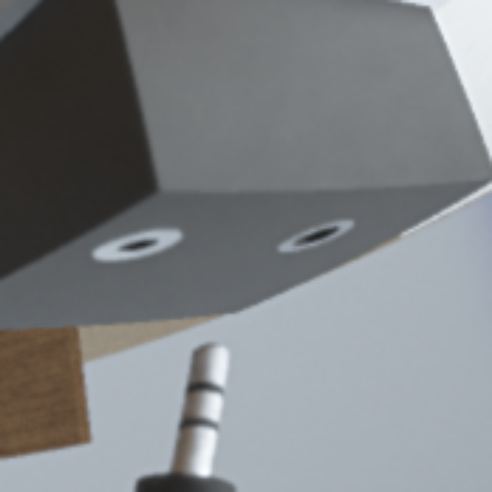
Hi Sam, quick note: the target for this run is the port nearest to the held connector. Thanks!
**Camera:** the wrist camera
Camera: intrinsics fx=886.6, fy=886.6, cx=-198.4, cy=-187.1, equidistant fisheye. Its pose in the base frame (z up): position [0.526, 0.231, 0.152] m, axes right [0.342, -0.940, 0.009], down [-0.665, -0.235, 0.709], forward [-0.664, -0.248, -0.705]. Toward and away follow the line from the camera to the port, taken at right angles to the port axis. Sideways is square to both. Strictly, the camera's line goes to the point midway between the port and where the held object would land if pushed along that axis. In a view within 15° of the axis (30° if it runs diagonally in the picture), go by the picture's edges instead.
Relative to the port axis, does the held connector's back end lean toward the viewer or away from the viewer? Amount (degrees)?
toward, 19°

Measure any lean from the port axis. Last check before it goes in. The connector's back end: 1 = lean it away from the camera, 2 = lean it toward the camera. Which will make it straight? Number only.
1

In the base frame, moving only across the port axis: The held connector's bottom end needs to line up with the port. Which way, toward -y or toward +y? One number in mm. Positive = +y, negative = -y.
3.9

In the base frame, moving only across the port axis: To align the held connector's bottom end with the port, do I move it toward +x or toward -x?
-x

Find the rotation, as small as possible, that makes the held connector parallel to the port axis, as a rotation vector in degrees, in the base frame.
[25, -2, 0]

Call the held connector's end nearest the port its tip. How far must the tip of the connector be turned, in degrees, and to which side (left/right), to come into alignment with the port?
17 degrees, left

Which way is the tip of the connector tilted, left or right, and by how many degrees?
Right, 17 degrees

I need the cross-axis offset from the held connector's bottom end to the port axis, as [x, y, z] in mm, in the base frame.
[-3.4, 3.9, 0.0]

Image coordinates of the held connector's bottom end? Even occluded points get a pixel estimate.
(211,349)

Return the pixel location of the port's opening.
(137,245)

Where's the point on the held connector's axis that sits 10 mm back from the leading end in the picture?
(194,446)

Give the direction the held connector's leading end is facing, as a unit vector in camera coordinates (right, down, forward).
[0.38, -0.52, 0.77]

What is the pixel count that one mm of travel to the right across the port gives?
10.3

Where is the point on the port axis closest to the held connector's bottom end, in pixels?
(157,361)

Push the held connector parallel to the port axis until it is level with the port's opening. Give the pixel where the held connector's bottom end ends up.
(189,232)
